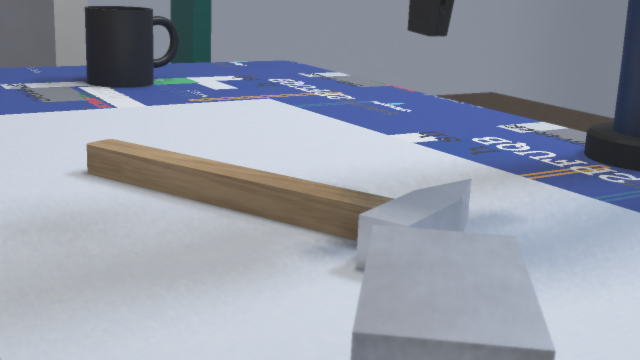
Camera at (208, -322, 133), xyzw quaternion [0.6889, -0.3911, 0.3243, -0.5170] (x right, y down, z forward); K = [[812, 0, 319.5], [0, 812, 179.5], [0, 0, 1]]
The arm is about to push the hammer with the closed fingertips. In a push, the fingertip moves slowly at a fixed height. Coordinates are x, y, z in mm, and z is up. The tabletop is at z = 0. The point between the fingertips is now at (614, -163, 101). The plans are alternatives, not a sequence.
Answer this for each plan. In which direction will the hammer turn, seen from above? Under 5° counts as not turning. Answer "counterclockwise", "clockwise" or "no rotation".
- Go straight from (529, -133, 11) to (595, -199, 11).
clockwise
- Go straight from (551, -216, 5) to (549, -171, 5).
clockwise
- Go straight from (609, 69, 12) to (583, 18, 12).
no rotation
